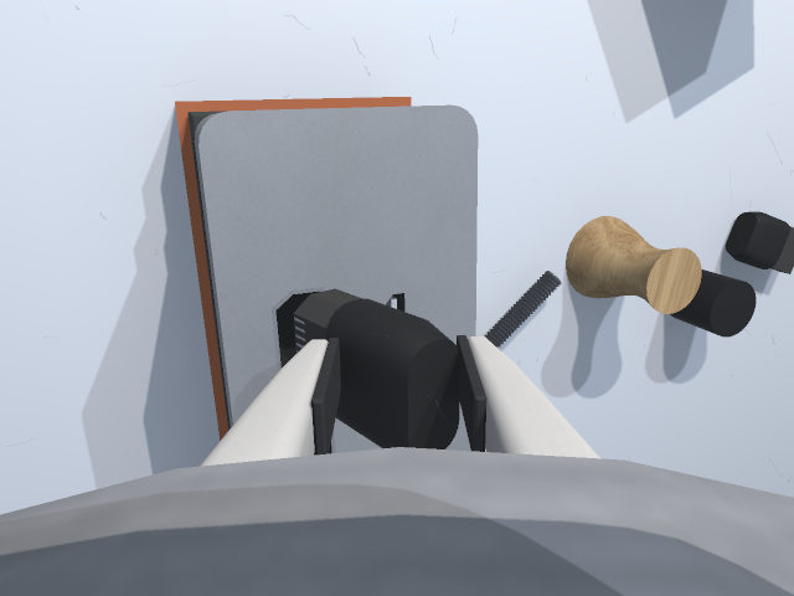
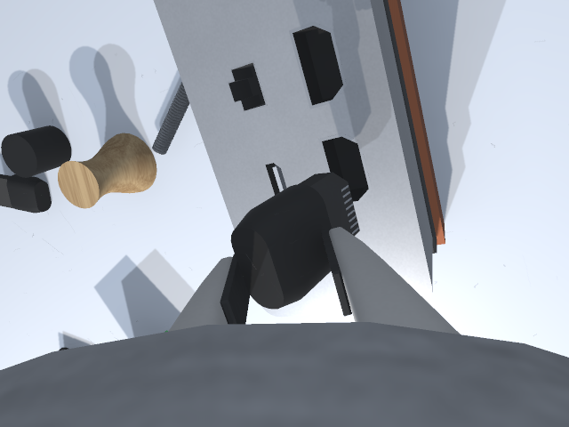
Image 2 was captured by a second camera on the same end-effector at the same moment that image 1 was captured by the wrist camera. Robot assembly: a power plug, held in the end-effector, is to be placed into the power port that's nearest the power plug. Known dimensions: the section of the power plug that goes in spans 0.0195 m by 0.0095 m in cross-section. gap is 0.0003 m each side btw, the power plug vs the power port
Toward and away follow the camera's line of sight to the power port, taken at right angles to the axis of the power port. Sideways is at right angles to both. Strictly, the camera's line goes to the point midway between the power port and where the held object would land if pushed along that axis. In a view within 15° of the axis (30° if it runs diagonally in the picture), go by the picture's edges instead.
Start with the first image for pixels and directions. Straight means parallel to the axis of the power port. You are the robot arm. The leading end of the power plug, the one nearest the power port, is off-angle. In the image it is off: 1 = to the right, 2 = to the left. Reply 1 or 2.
2
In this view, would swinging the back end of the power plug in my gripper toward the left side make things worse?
No
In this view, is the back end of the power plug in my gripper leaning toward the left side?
No
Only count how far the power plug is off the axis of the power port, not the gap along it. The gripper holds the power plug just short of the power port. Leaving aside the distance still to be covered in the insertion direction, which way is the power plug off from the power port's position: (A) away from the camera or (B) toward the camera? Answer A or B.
B
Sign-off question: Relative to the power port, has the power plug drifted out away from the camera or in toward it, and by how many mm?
In toward the camera, 4.7 mm
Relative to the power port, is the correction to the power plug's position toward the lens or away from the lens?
Away from the lens
